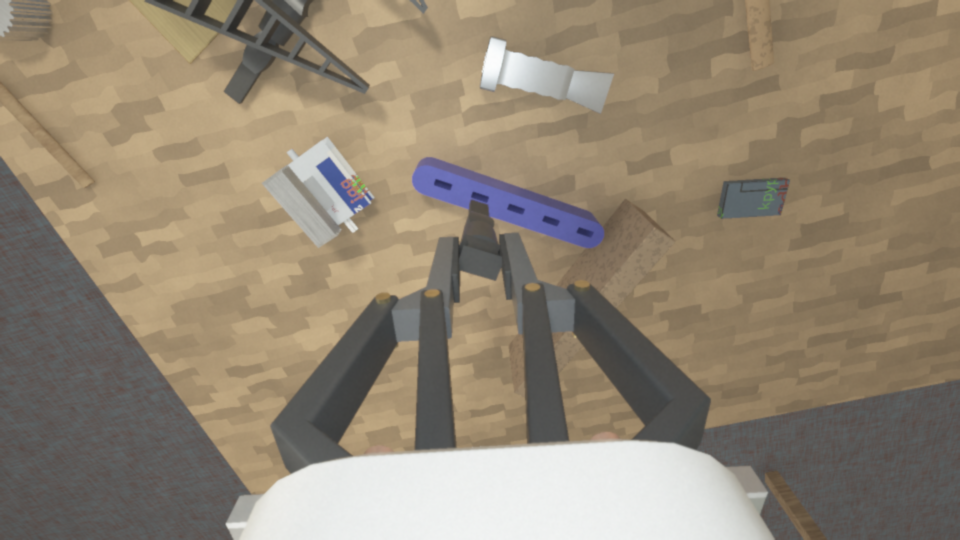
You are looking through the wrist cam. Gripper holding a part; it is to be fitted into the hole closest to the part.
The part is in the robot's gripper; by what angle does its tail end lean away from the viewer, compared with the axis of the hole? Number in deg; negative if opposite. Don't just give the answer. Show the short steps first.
If it were straight, the part would be seen about 18° from end-on
It's seen about 18° from end-on
Its tail end leans 18 - 18 = 0°
Answer: 0

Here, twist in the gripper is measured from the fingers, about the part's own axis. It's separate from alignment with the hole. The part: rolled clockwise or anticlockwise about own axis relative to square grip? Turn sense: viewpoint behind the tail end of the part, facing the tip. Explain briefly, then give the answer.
Across its tip, its midline runs from (470, 202) to (487, 207)
Square in the fingers, that would run from (469, 205) to (487, 204)
So it's rolled about 21° clockwise
Answer: Clockwise

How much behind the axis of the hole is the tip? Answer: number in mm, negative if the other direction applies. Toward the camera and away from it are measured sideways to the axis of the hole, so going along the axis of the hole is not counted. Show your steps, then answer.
Tip at (478, 204), hole at (480, 197)
Gap along the axis ≈ 27.9 mm
Pushed straight in, it lands at (478, 189)
Its miss has a component of 7.3 px toward the viewer
Scale that way ≈ 1.64 px/mm
Offset = 7.3 / 1.64 = 4.5 mm
Answer: -4.5

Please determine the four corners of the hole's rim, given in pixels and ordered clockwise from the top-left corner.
(472, 191), (489, 196), (487, 203), (470, 197)

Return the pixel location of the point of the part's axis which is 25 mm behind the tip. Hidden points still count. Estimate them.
(479, 220)

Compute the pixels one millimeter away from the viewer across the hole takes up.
1.6

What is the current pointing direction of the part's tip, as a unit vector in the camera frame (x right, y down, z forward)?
[-0.01, -0.44, 0.90]

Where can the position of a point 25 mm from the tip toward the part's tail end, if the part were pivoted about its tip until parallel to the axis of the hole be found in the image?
(479, 221)
